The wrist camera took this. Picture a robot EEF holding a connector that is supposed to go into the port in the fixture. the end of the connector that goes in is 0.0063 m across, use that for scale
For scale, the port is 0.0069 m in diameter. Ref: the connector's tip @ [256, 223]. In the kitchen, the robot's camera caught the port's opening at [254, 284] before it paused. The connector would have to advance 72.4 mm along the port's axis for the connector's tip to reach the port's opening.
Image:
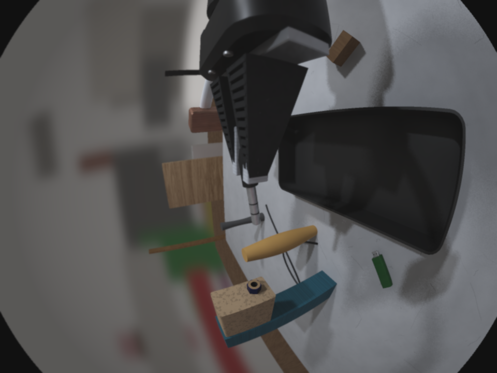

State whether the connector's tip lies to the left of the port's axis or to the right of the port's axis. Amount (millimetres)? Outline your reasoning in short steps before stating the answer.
Tip at [256, 223], port at [254, 284]
Gap along the axis ≈ 72.4 mm
Pushed straight in, it lands at [254, 284]
Its miss has a component of 0.6 px right
Scale that way ≈ 1.04 px/mm
Offset = 0.6 / 1.04 = 0.6 mm
Answer: Right, 0.6 mm
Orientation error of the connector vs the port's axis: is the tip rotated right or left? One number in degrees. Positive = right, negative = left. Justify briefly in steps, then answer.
Tip at [256, 223]
20 mm back along its center line: [252, 198]
If it were straight, that would be at [257, 198]
The difference has a component of 4.6 px left
At about 1.48 px/mm, that's 4.6 / 1.48 = 3.1 mm
Its back end leans asin(3.1 / 20) = 9° that way, so its tip points right
Answer: 9
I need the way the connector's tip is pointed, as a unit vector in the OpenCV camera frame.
[0.15, 0.93, 0.33]
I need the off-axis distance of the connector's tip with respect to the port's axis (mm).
0.7 mm
